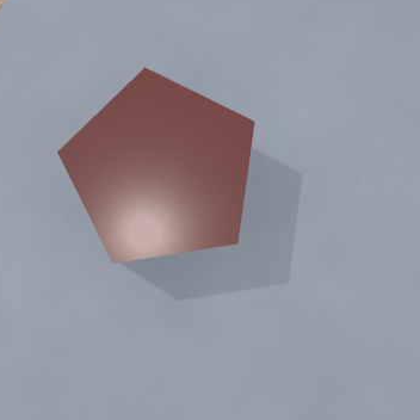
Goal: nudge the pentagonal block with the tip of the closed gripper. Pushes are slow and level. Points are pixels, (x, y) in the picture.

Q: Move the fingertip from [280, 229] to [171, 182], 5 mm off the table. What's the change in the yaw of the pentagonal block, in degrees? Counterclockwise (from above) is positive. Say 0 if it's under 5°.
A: 0
